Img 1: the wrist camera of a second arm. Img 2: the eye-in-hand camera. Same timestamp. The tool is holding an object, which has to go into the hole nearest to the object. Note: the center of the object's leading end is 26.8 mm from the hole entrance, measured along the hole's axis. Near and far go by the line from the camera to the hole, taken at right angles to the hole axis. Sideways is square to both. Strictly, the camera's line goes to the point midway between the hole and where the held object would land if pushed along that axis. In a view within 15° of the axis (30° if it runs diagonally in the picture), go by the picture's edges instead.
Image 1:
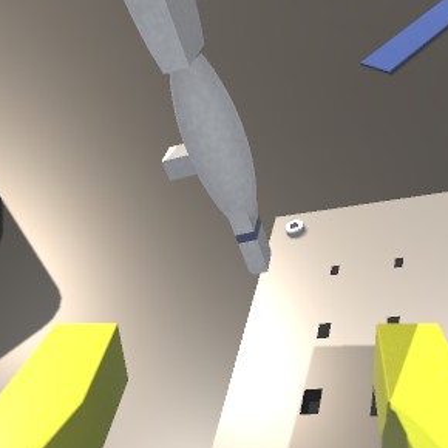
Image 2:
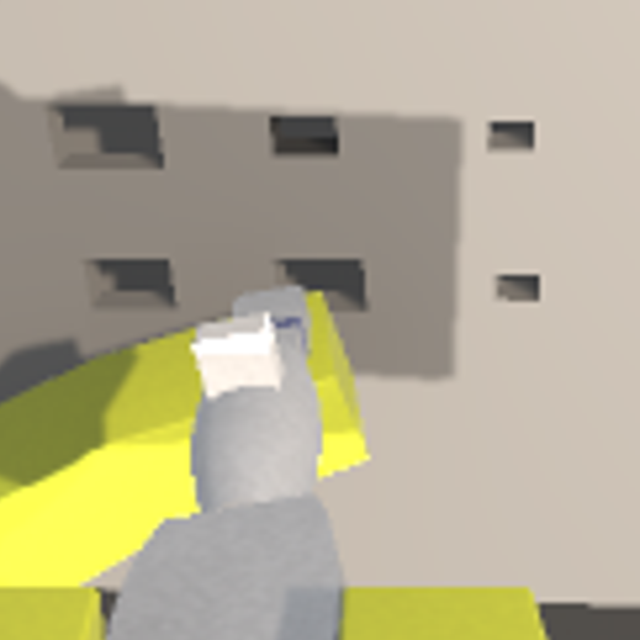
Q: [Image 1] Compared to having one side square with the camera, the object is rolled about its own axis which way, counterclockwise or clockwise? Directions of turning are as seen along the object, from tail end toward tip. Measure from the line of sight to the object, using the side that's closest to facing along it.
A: Clockwise
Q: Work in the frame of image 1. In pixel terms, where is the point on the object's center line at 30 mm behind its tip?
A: (177, 38)
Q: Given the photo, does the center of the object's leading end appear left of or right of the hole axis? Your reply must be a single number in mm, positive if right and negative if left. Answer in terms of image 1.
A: 2
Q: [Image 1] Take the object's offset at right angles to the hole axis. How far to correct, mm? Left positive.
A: 2 mm
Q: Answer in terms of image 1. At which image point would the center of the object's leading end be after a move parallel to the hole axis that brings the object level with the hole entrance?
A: (315, 385)
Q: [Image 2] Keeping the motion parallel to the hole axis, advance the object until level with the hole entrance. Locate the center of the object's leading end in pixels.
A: (346, 139)
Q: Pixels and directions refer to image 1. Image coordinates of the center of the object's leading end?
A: (262, 266)
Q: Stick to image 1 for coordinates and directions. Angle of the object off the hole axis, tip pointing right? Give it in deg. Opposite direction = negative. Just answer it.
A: -3
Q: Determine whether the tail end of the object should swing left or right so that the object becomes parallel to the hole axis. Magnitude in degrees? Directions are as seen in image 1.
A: Left, 3°
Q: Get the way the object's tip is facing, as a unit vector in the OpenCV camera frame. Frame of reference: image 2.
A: [0.00, -0.61, 0.79]
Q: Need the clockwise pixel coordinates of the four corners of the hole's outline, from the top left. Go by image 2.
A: (268, 115), (335, 115), (339, 156), (273, 156)
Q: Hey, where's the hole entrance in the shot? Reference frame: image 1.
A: (311, 401)
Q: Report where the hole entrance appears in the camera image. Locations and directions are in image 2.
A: (304, 136)
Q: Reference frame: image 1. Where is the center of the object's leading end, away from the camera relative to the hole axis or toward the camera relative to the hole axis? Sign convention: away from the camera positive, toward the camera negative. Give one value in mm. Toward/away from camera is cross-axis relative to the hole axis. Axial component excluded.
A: 3
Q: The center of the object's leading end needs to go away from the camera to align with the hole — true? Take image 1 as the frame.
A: No
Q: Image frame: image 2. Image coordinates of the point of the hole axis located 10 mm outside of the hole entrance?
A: (277, 191)
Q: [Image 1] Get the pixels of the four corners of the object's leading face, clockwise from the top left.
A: (257, 260), (270, 257), (267, 271), (253, 274)
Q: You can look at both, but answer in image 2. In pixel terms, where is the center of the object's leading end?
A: (273, 303)
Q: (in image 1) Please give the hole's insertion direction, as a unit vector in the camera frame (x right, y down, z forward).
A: [0.28, 0.63, 0.73]
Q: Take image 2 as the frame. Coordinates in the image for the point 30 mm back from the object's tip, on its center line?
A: (243, 549)
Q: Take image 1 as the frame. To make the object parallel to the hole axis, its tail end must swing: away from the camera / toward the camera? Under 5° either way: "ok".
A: Toward
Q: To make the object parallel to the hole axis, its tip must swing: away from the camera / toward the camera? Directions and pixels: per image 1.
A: Away
